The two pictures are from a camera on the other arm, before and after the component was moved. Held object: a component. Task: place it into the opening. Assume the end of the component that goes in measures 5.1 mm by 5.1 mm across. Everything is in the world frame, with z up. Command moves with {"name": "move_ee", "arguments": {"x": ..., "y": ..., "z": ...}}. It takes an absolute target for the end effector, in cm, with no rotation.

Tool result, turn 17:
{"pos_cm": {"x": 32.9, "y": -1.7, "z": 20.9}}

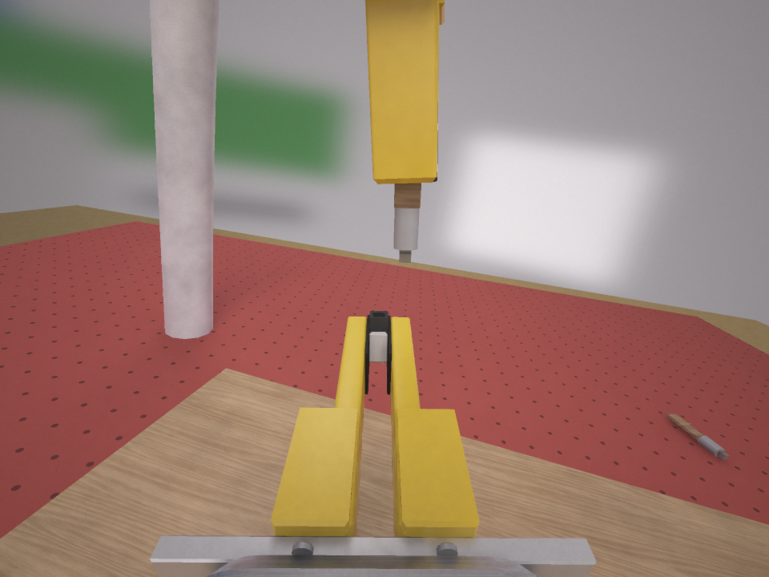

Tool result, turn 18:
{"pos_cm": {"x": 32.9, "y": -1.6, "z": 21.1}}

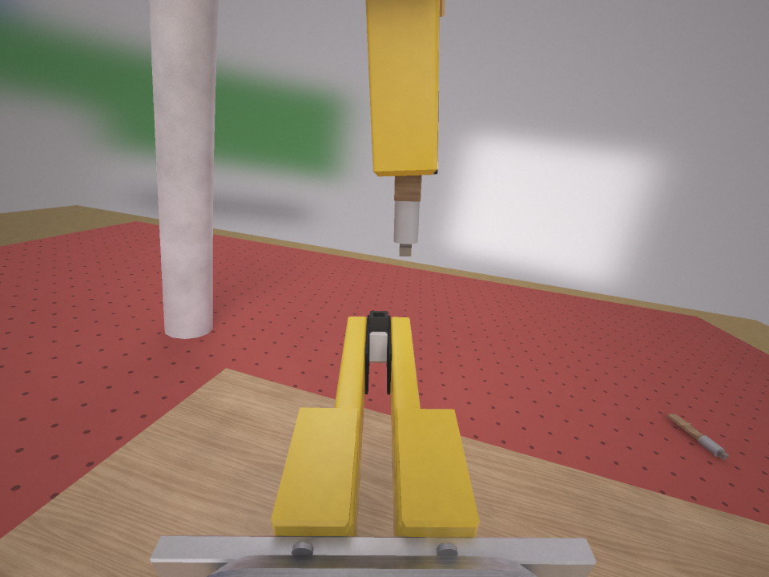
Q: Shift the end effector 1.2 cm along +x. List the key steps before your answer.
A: Now at {"x": 32.9, "y": -1.6, "z": 21.1}
Move by {"x": 1.2, "y": 0.0, "z": 0.0}
x: 32.9 + 1.2 = 34.1
y: -1.6 + 0.0 = -1.6
z: 21.1 + 0.0 = 21.1
Answer: {"name": "move_ee", "arguments": {"x": 34.1, "y": -1.6, "z": 21.1}}

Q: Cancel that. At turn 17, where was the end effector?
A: {"x": 32.9, "y": -1.7, "z": 20.9}
